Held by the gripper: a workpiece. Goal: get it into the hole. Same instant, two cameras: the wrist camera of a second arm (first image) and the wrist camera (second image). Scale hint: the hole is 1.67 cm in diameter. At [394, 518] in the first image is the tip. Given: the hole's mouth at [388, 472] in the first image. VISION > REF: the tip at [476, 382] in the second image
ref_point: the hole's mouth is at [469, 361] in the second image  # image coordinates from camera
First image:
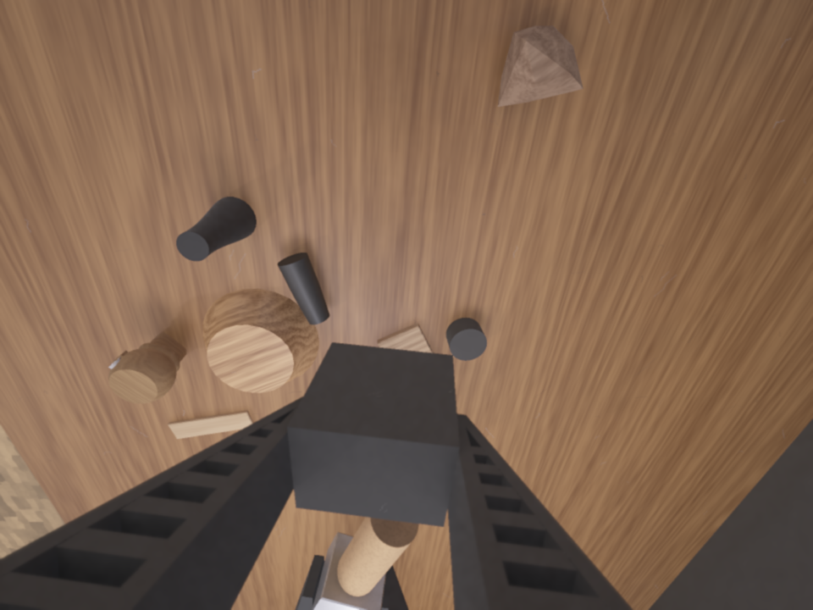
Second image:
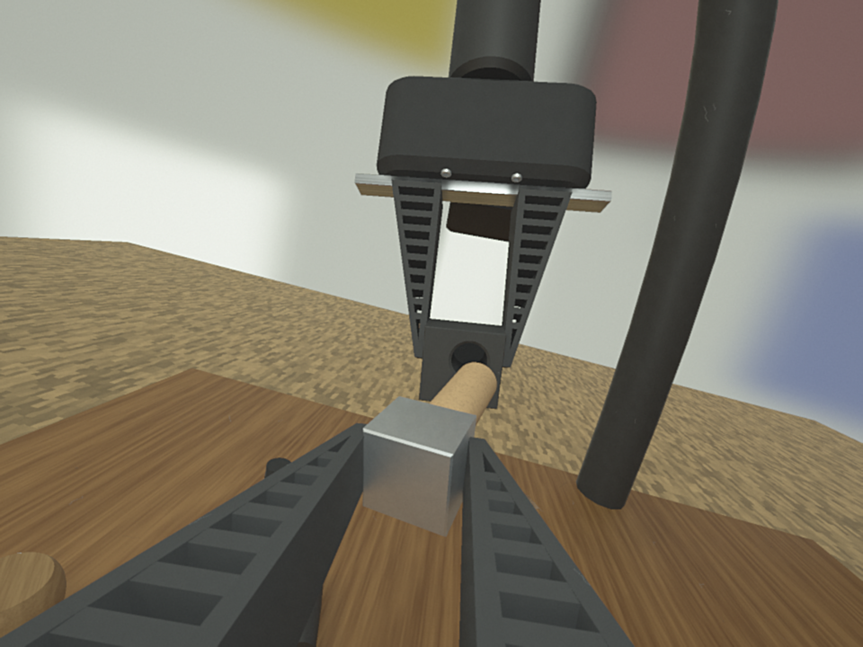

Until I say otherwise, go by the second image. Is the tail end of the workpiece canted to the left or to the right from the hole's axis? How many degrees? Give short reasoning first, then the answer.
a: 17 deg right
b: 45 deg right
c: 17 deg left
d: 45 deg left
Tip at [476, 382]
50 mm back along its center line: [428, 448]
If it were straight, that would be at [481, 438]
The difference has a component of 53.0 px to the left
At about 3.68 px/mm, that's 53.0 / 3.68 = 14.4 mm
Its tail end leans asin(14.4 / 50) = 17° that way, so its tip points to the right
So: c
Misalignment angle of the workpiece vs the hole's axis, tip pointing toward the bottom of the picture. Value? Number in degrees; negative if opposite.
-6
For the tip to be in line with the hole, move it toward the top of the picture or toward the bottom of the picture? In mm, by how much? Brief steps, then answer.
Tip at [476, 382], hole at [469, 361]
Gap along the axis ≈ 24.0 mm
Pushed straight in, it lands at [474, 366]
Its miss has a component of 5.2 px toward the bottom of the picture
Scale that way ≈ 2.11 px/mm
Offset = 5.2 / 2.11 = 2.5 mm
So: up, 2.5 mm
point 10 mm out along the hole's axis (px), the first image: [387, 495]
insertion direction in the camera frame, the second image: [0.10, -0.17, 0.98]
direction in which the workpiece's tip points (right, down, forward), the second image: [0.38, -0.26, 0.89]
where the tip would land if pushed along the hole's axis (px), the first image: [399, 467]
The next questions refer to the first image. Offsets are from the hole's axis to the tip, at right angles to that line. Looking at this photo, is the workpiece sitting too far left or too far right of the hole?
It's sitting too far right.
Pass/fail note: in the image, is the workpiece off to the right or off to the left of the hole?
Off to the right
